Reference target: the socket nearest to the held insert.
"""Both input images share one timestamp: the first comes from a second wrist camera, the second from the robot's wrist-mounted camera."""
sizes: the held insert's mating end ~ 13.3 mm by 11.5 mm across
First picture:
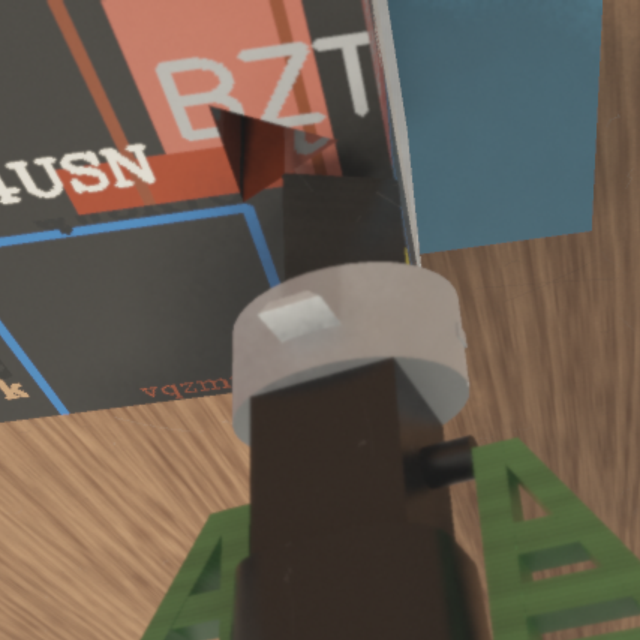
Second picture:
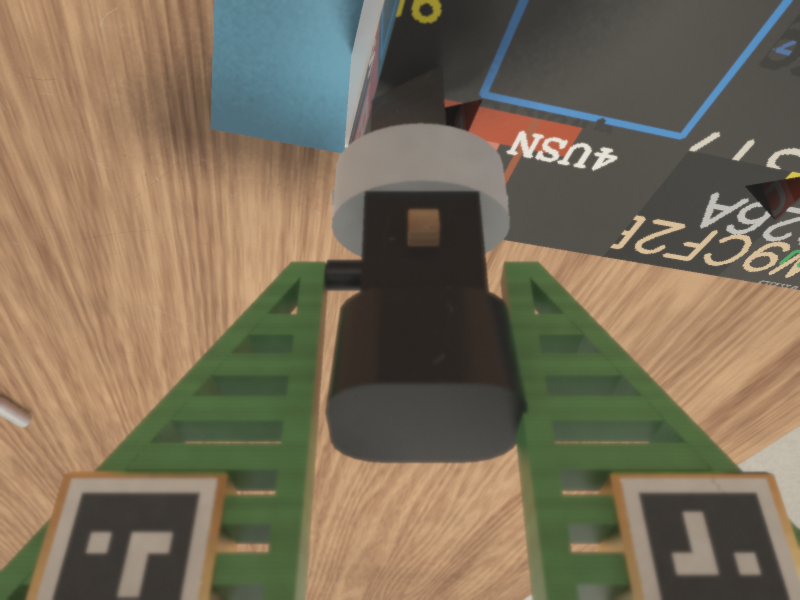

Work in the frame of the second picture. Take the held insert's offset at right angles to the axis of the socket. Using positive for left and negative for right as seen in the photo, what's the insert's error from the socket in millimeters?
+4.9 mm
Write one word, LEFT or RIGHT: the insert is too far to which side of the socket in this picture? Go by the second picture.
LEFT
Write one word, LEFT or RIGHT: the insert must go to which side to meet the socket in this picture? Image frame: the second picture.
RIGHT
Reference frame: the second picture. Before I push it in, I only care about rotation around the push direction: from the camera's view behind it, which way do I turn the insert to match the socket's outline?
Clockwise
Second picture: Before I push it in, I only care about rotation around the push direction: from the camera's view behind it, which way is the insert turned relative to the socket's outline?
Counterclockwise
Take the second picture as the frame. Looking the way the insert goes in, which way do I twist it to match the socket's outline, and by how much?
Clockwise, 14°
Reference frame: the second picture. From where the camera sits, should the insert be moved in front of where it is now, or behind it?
behind
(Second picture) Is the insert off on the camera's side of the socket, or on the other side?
the camera's side
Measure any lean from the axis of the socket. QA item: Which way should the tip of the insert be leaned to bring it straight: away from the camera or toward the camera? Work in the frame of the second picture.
The tip should be leaned 2° toward the camera.
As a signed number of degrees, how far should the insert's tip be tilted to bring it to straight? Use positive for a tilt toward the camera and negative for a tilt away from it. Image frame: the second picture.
+2°
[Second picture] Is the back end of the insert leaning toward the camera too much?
Yes
